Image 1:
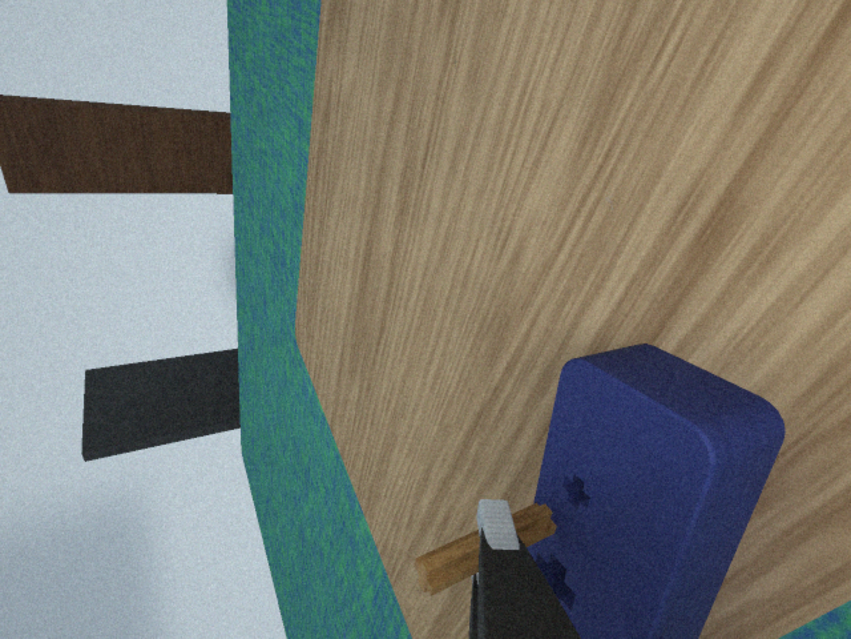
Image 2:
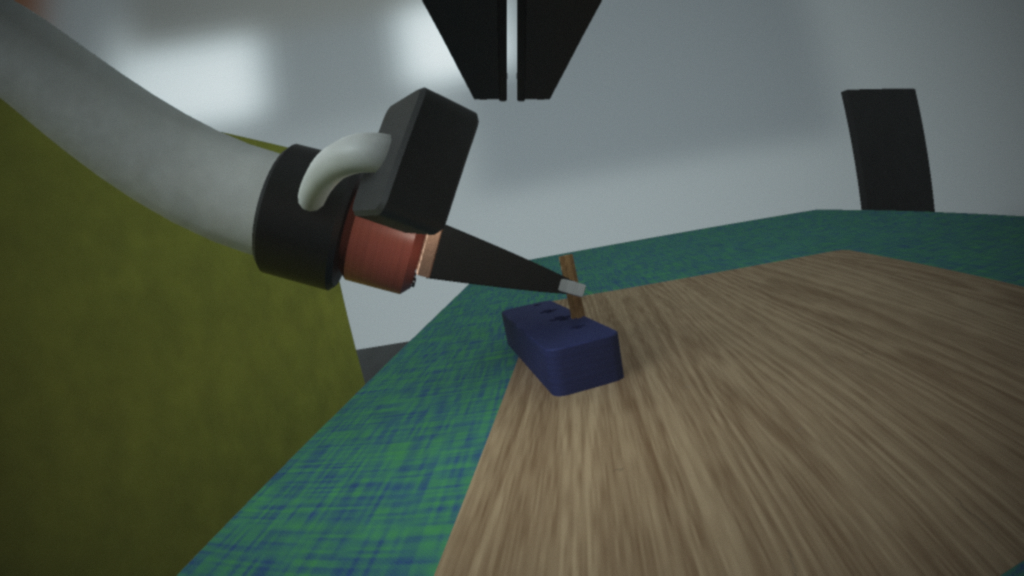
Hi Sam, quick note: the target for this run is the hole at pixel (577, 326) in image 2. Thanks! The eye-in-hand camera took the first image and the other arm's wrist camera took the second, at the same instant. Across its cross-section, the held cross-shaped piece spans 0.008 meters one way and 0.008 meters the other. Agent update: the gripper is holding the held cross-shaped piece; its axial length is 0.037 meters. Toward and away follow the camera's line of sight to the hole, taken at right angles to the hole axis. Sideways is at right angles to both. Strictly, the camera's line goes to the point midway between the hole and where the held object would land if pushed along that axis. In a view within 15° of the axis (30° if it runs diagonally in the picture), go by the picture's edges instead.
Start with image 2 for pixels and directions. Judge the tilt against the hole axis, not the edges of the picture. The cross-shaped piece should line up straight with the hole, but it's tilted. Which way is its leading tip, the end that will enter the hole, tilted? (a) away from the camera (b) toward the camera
b

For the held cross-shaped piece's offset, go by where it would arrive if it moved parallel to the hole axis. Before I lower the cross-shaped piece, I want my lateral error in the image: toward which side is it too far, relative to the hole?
The right.

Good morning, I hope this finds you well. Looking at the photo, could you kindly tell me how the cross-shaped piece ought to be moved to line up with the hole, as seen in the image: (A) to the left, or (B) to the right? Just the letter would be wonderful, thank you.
A

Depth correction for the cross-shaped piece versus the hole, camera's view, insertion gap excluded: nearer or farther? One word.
nearer

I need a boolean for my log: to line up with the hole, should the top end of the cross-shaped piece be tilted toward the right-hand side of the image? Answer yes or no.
yes

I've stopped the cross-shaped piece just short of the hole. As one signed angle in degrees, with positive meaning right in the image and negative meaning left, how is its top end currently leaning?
-2°

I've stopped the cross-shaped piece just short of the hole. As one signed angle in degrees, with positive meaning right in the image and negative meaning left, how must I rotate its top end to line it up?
2°
